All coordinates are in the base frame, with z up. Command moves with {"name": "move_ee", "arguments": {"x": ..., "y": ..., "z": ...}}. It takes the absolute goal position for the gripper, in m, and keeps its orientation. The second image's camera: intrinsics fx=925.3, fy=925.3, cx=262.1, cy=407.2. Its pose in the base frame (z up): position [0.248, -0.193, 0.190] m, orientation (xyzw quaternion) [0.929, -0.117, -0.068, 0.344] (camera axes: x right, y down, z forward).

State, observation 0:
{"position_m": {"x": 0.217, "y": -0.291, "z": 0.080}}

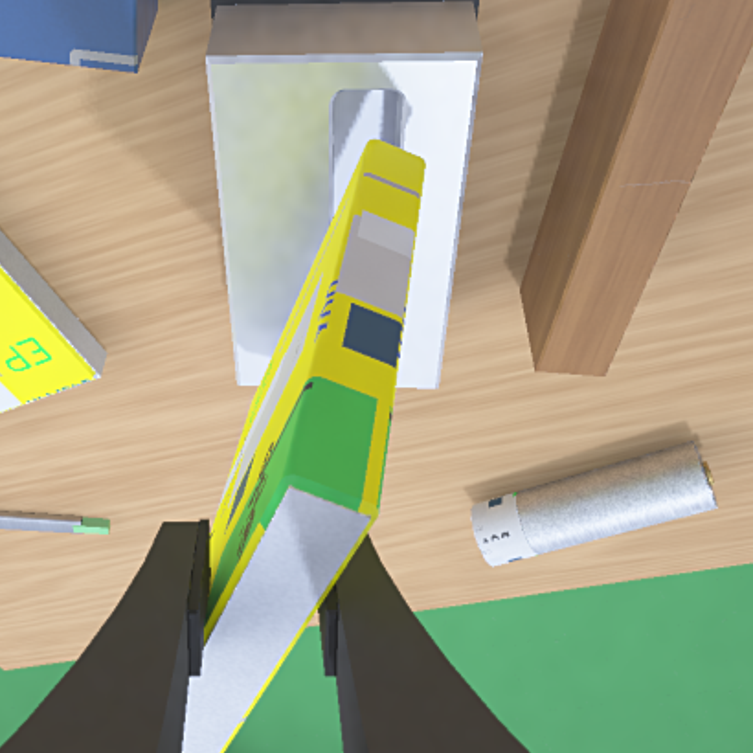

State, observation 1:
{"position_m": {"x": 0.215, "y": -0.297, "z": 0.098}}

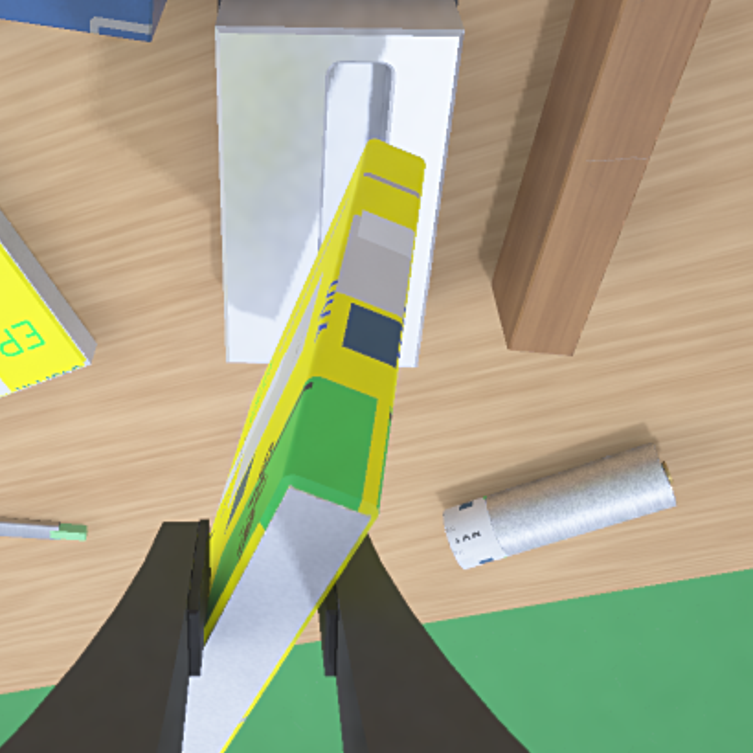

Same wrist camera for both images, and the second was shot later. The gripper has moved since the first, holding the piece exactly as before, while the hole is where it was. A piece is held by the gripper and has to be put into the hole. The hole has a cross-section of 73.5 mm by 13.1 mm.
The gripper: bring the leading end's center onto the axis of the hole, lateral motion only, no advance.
{"name": "move_ee", "arguments": {"x": 0.220, "y": -0.298, "z": 0.098}}

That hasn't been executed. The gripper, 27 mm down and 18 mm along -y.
{"name": "move_ee", "arguments": {"x": 0.215, "y": -0.315, "z": 0.071}}
